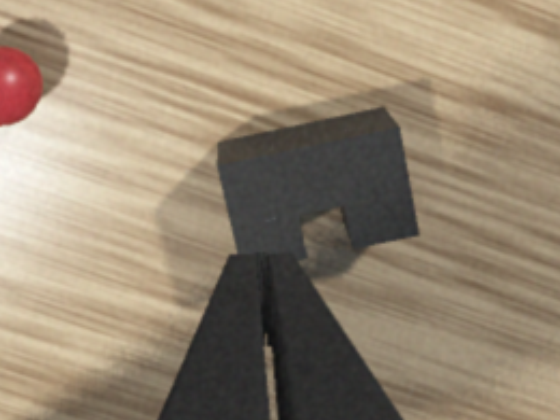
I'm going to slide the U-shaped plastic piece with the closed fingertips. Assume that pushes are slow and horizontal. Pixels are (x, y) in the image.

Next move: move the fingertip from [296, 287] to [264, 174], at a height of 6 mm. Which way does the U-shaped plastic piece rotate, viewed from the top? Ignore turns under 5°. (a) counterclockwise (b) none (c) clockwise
c
